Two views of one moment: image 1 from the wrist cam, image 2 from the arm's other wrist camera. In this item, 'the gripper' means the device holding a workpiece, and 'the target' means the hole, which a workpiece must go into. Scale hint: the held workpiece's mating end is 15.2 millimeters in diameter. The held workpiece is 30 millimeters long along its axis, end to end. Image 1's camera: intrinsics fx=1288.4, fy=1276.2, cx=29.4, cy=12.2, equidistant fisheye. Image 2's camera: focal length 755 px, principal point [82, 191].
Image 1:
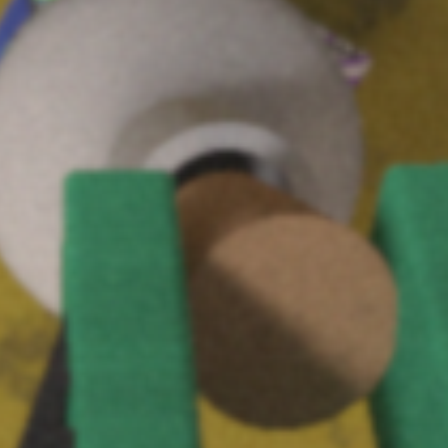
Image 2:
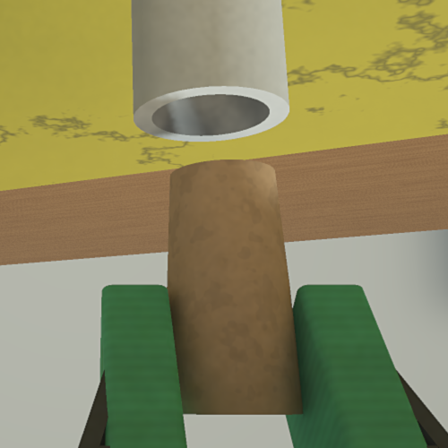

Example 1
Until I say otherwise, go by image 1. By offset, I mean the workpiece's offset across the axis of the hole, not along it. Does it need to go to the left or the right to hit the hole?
right
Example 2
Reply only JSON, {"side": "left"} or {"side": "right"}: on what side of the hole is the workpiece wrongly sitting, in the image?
{"side": "left"}
